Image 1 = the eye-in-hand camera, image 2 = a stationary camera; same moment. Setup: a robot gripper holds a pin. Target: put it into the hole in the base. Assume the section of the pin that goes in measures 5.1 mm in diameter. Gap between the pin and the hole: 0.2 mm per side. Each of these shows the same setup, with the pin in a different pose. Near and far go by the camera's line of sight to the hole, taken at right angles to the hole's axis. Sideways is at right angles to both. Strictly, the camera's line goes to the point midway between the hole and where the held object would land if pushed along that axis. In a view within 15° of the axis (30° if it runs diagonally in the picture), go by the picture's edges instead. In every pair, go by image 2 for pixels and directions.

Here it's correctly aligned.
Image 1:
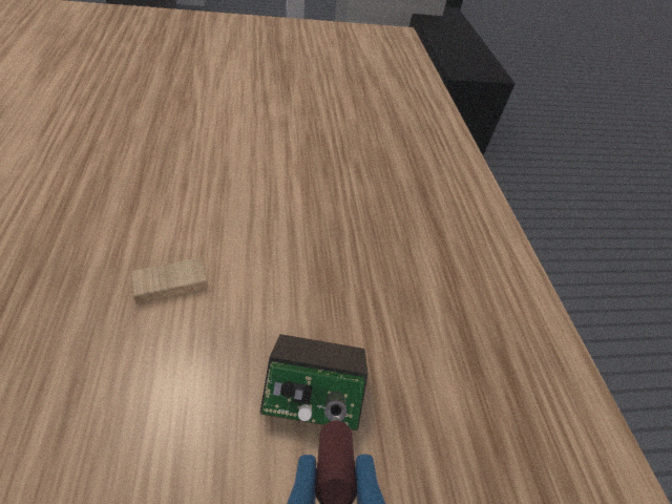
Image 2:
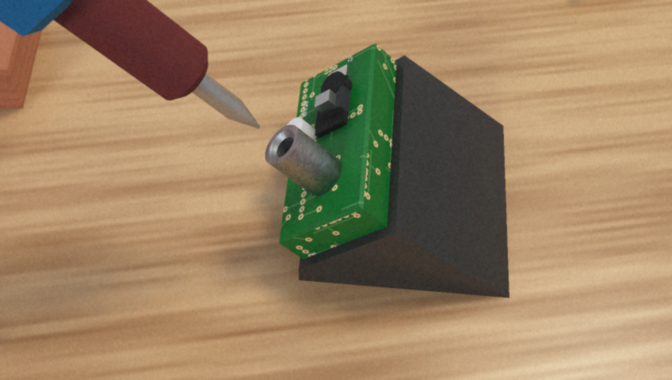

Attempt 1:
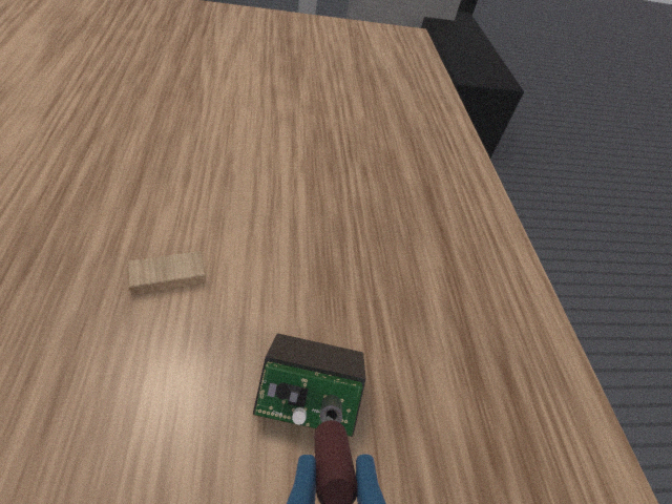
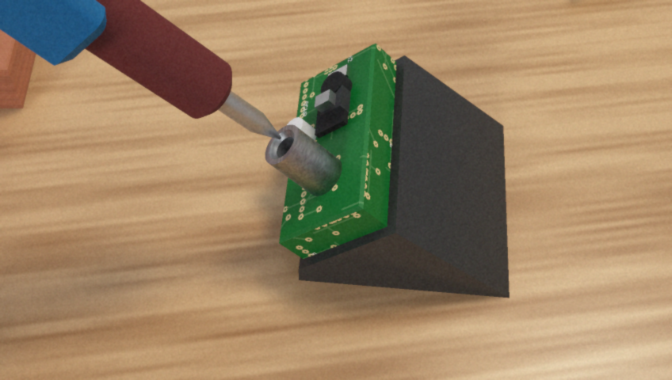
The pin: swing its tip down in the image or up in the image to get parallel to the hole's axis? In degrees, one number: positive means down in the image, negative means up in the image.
+2
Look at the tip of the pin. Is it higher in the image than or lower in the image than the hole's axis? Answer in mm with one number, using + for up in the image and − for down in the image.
+1
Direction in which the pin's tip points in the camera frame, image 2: [0.66, 0.43, 0.62]

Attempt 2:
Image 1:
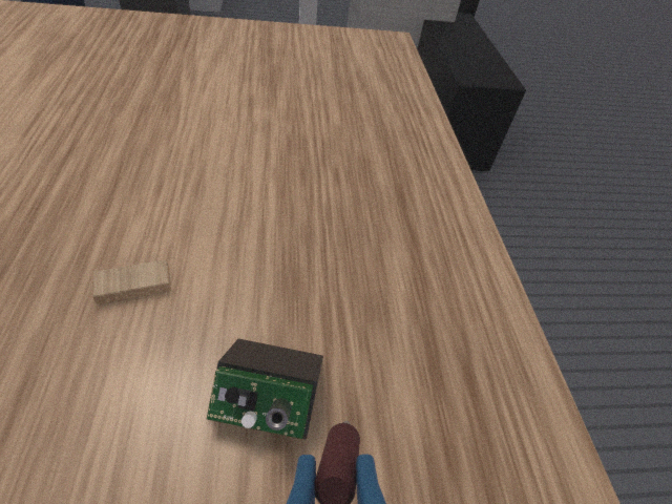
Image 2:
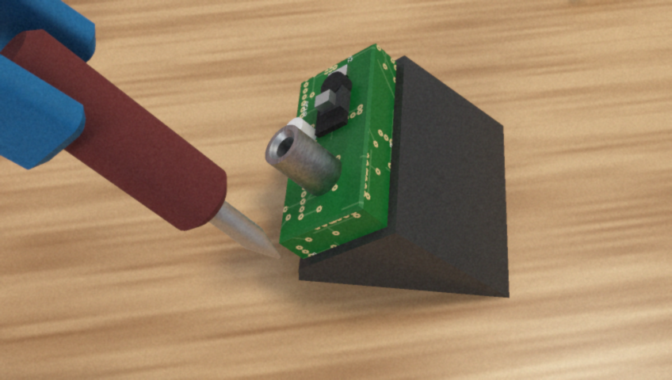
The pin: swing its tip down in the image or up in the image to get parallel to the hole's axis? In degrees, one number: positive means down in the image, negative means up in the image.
-3
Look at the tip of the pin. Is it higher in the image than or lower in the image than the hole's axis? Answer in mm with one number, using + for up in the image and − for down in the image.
-20
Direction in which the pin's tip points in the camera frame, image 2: [0.64, 0.54, 0.55]

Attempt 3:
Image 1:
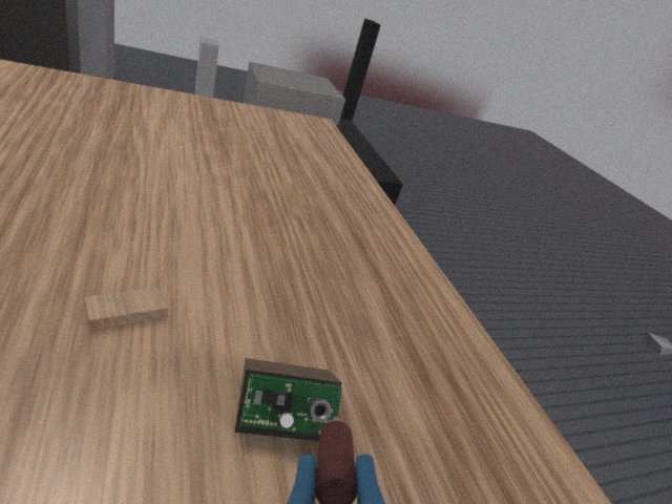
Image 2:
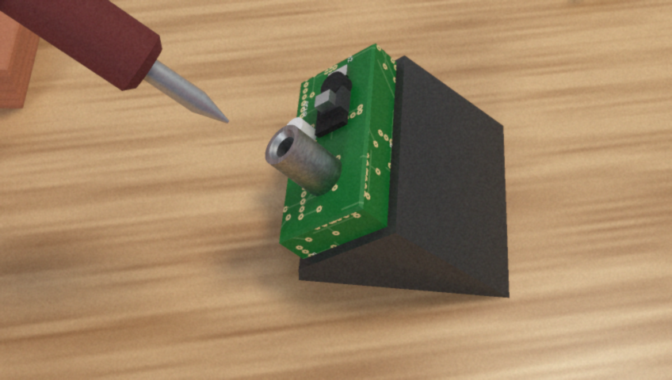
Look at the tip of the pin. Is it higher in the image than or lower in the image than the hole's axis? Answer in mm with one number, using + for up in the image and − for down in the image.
-3
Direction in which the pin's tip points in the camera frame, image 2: [0.79, 0.53, 0.29]
